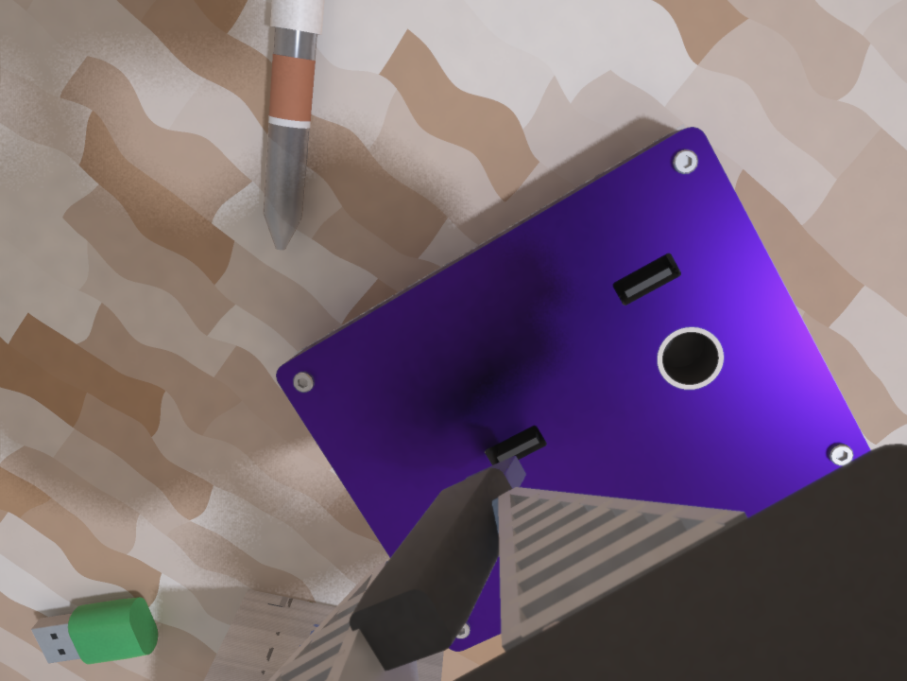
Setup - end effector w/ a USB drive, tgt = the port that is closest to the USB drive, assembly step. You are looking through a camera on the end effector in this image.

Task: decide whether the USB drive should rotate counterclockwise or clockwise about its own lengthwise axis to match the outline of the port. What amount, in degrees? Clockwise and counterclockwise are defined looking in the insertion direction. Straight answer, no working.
0°
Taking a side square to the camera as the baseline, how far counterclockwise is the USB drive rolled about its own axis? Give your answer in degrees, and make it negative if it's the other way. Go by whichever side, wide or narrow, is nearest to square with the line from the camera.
-31
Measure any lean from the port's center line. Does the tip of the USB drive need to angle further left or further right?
Further left
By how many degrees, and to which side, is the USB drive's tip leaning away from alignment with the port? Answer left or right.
10 degrees, right
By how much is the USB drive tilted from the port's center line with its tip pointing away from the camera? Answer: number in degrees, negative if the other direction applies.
-1
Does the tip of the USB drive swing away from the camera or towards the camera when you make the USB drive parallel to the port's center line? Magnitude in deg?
1° away
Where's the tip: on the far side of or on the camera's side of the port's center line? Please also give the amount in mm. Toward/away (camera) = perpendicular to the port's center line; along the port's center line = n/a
2.6 mm to the far side
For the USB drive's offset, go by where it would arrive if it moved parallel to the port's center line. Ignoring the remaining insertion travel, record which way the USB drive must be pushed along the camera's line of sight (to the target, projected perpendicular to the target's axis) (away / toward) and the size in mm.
Toward, 2.6 mm
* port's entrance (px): (515, 448)
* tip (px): (495, 475)
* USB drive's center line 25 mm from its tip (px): (459, 533)
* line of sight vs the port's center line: 21°
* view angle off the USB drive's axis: 27°
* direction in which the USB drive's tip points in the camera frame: [0.30, -0.22, 0.93]
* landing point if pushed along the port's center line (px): (499, 457)
